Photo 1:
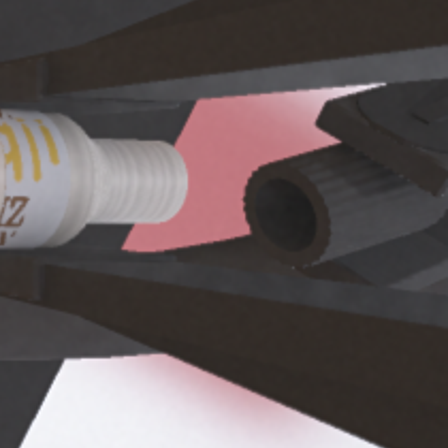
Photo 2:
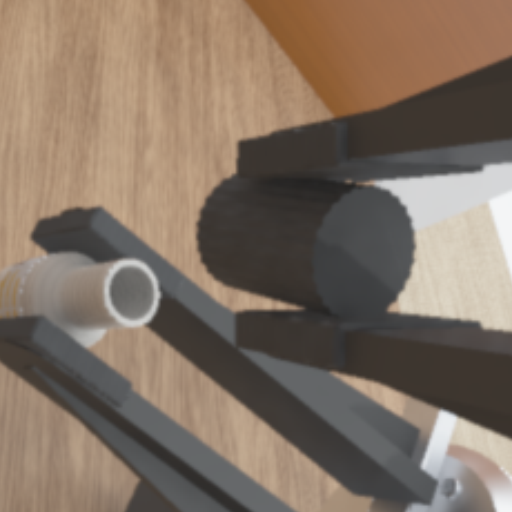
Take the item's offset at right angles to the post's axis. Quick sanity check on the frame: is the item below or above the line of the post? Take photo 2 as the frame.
Above

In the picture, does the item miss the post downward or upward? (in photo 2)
It misses upward in the picture.

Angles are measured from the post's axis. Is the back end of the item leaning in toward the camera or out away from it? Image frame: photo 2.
toward

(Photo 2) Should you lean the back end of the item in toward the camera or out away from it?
away

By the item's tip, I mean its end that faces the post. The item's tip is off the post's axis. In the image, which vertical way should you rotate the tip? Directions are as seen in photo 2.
Down

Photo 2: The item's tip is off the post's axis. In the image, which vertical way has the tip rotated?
Up

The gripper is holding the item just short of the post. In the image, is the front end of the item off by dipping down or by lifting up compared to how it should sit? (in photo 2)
up
